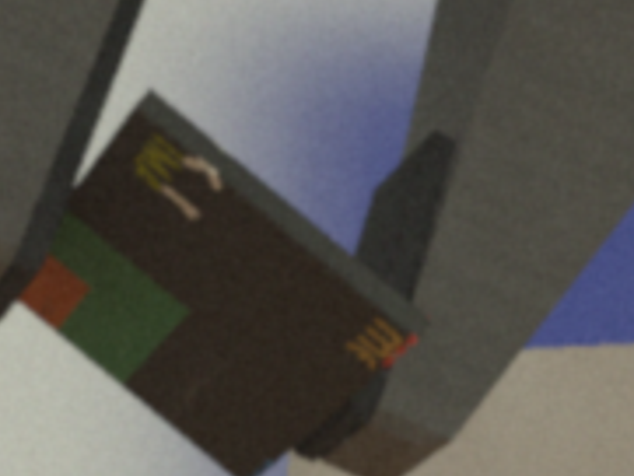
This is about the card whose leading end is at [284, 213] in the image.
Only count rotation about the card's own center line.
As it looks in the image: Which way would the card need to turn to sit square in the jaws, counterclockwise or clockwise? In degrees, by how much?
17 degrees counterclockwise
